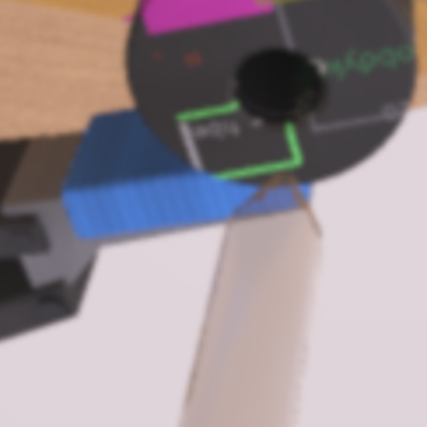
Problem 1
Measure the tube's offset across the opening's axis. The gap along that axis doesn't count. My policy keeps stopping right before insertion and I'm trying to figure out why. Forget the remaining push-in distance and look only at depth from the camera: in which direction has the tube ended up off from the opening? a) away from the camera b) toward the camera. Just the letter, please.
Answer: a
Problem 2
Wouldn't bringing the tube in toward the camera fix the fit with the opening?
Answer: Yes
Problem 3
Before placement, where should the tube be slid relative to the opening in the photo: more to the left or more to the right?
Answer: It should be slid more to the left.
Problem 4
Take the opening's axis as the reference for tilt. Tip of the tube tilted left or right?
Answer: Right
